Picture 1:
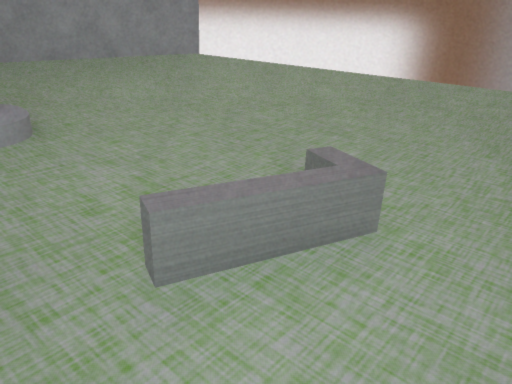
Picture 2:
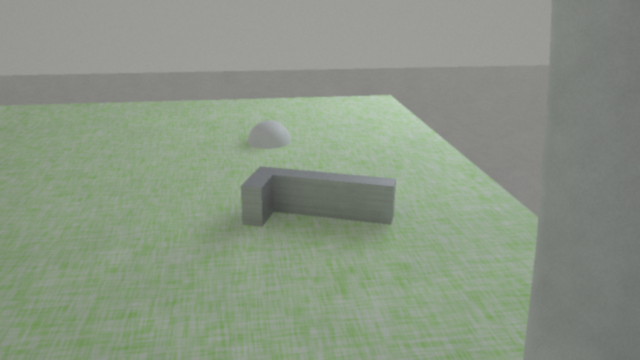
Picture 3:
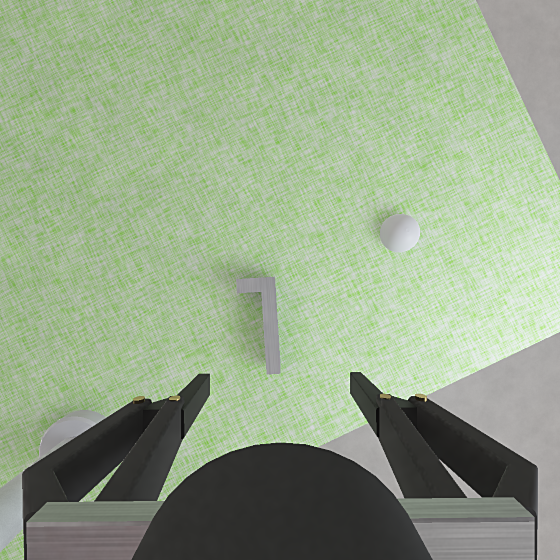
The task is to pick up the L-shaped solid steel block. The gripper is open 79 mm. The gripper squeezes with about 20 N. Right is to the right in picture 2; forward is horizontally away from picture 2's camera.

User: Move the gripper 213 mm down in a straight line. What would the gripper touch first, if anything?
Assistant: The table
